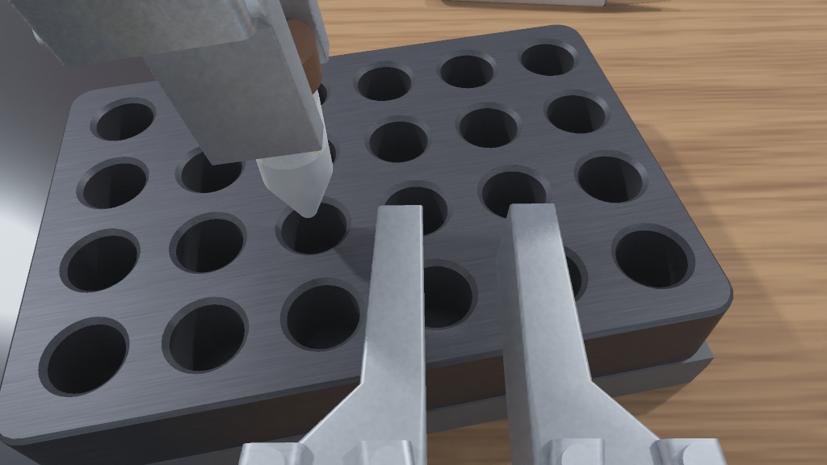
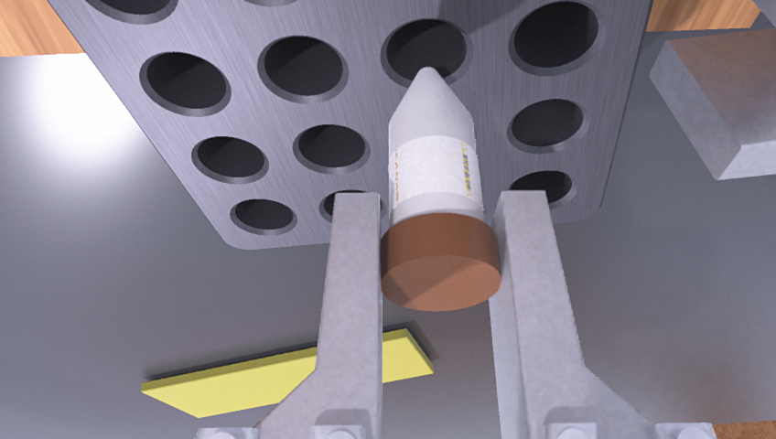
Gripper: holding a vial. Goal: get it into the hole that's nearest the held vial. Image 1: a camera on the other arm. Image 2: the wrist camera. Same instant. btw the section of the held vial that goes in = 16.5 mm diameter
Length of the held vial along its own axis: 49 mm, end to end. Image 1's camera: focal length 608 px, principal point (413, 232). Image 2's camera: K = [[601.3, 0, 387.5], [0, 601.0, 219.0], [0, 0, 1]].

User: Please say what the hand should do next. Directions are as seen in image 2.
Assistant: It's lined up and straight, so push it straight in.
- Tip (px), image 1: (308, 211)
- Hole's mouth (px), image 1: (313, 224)
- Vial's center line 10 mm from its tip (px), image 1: (301, 185)
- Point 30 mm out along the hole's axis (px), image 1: (290, 139)
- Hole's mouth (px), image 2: (426, 56)
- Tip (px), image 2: (427, 74)
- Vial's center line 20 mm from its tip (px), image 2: (432, 148)
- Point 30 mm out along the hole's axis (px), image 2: (433, 167)
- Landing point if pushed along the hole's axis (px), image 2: (426, 57)
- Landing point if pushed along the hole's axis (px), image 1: (312, 224)
